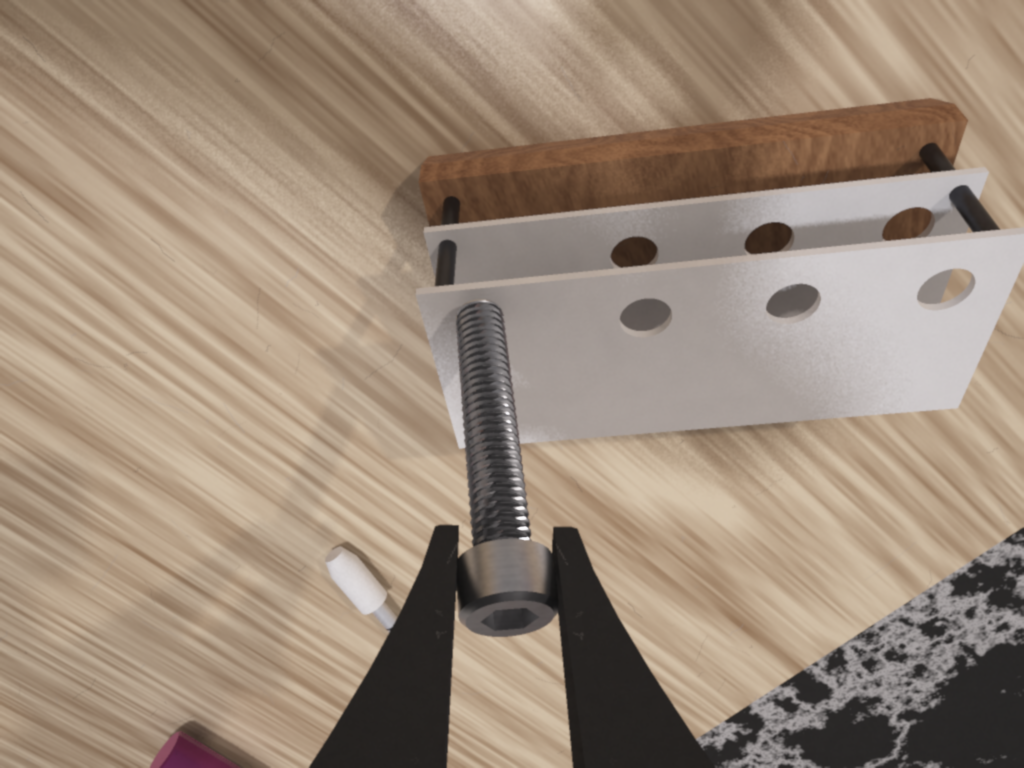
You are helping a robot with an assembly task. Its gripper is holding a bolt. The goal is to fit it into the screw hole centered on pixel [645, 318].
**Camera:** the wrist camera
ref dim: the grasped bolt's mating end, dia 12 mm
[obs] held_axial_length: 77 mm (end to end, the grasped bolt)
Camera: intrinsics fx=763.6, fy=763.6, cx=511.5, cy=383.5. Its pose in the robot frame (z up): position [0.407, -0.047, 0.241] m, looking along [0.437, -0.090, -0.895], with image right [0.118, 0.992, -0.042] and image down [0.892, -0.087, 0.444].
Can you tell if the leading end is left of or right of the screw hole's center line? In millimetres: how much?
left, 41.0 mm
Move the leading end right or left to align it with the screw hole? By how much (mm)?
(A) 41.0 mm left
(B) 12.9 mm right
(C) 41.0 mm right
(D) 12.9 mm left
C
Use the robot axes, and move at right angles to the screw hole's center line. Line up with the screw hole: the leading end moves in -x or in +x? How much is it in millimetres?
+x, 8.1 mm
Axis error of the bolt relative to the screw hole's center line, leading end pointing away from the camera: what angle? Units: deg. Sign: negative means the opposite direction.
-4
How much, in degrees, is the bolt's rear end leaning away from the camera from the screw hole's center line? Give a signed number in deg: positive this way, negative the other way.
+4
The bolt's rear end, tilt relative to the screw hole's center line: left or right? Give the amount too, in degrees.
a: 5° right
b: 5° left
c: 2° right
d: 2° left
a
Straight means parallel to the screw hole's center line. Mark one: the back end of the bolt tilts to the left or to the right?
right
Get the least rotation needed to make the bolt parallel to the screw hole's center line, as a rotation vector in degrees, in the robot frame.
[5, -4, -2]
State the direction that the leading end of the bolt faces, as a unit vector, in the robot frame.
[-0.42, -0.09, -0.90]
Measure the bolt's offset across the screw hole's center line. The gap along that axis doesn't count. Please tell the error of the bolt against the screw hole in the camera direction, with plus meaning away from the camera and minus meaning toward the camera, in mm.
-7.8 mm
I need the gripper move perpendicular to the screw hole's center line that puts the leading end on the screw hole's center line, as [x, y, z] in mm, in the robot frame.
[8.1, 40.8, -3.1]
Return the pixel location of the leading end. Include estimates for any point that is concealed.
(479, 315)
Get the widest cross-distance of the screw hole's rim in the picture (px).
53 px
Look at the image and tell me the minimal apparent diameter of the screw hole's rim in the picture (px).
38 px
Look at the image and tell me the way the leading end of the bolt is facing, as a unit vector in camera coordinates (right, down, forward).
[-0.10, -0.77, 0.63]
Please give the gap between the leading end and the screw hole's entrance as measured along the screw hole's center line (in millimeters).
2.7 mm
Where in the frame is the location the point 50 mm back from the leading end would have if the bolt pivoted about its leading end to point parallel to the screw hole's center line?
(472, 481)
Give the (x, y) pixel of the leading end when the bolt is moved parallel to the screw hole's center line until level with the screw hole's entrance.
(479, 308)
